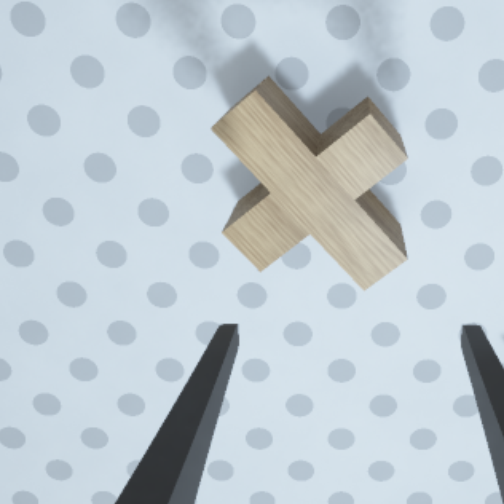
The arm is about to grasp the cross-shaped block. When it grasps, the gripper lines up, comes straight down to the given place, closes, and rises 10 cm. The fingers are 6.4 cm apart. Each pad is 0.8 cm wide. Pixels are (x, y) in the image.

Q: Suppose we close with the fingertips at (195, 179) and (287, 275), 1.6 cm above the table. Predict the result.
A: It's held firmly, and lifts cleanly.
